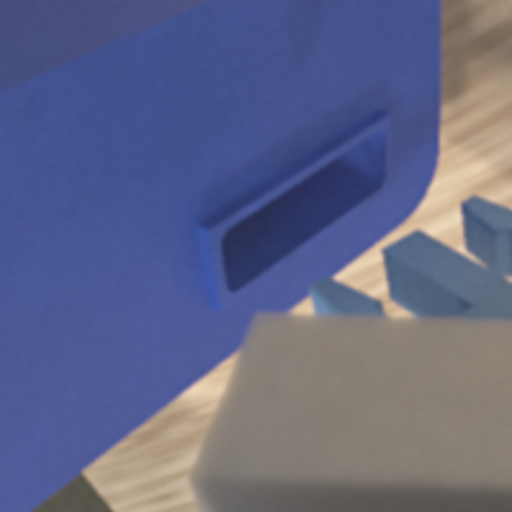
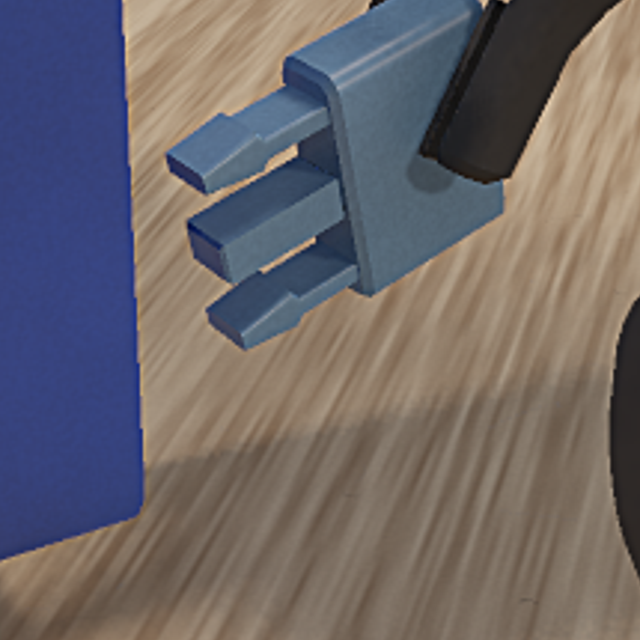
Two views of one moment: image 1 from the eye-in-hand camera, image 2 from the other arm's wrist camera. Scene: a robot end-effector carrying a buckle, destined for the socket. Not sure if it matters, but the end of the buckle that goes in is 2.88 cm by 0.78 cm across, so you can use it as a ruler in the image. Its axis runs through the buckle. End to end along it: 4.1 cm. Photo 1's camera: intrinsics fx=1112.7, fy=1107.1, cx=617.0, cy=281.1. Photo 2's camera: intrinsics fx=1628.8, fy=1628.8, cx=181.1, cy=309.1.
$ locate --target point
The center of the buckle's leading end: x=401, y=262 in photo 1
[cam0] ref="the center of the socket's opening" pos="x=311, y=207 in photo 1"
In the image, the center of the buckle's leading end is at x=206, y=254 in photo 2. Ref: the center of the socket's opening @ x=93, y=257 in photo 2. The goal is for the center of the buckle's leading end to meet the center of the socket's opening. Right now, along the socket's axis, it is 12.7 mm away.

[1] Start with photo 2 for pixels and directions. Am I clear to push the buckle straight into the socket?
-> No. Tilt the buckle's rear end 15° down in the image and 2° away from the camera, pivoting on its leading end. Roll it 3° clockwise, as seen from its rear end. Shift the buckle 3 mm up in the image and 3 mm away from the camera. Then slide it straight in.
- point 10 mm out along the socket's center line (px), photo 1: x=376, y=234
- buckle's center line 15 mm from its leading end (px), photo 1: x=483, y=312
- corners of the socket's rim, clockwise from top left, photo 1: x=219, y=234, x=385, y=126, x=386, y=184, x=228, y=298
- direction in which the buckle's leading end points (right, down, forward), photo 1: [-0.74, -0.40, 0.54]
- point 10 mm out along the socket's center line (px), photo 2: x=170, y=238
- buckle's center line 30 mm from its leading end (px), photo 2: x=402, y=137
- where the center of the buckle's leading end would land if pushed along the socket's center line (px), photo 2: x=107, y=279
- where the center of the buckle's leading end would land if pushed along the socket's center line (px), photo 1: x=319, y=227
